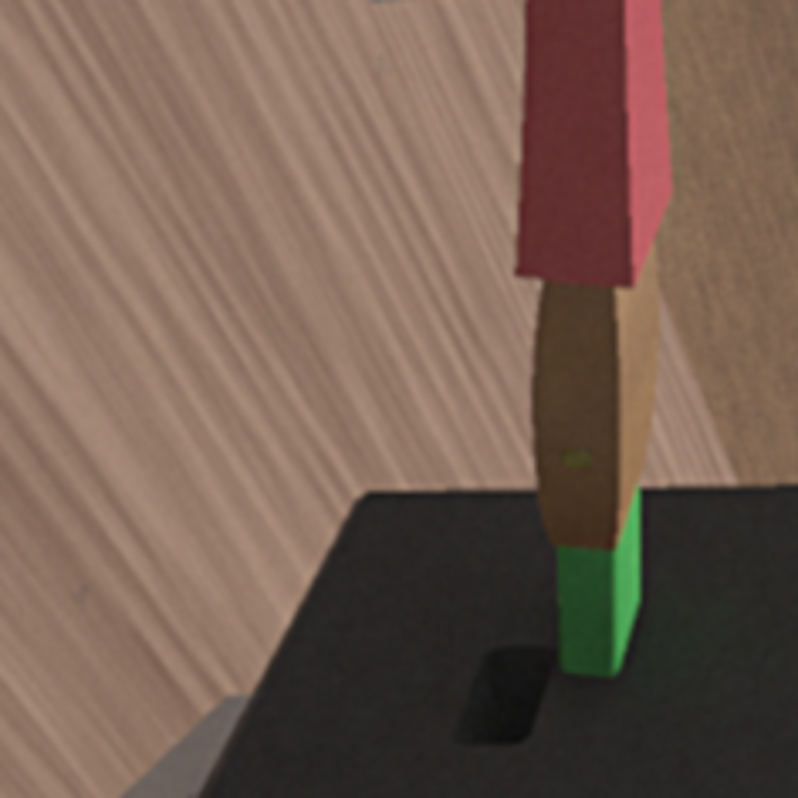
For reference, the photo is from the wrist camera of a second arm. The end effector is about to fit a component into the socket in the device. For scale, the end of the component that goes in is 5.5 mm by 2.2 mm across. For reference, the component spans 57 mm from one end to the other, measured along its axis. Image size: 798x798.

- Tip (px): x=600, y=634
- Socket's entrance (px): x=506, y=694
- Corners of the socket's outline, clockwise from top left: x=487, y=646, x=561, y=645, x=527, y=745, x=448, y=745
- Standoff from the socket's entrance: 0.6 mm
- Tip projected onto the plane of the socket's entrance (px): x=603, y=647
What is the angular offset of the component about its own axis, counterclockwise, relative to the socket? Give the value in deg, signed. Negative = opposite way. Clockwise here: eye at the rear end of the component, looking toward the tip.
-0.2
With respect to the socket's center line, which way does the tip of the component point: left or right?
Left
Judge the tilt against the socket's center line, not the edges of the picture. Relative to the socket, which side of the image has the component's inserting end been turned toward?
Left
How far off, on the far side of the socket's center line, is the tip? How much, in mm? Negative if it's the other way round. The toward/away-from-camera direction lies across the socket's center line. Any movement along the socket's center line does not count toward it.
1.8
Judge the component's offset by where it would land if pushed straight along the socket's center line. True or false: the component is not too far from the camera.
False
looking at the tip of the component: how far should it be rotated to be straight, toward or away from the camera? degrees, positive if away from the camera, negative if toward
-2.4°
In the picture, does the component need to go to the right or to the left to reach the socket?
It needs to go to the left.
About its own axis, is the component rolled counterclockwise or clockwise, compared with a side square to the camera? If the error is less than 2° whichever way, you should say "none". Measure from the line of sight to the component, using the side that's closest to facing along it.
Clockwise
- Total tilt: 7.8°
